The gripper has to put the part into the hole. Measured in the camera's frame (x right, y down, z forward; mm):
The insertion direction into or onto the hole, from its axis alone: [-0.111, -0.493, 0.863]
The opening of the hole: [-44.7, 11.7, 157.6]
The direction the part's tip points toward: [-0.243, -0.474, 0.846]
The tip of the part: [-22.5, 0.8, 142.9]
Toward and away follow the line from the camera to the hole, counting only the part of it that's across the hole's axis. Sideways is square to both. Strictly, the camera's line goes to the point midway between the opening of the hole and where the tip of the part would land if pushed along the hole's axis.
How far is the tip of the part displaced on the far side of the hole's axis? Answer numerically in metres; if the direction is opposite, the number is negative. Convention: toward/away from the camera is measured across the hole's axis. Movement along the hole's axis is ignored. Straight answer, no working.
-0.0212
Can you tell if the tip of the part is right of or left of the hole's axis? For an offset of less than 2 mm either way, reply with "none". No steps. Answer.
right
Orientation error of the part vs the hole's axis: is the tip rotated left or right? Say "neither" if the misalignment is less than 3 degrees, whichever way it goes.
left
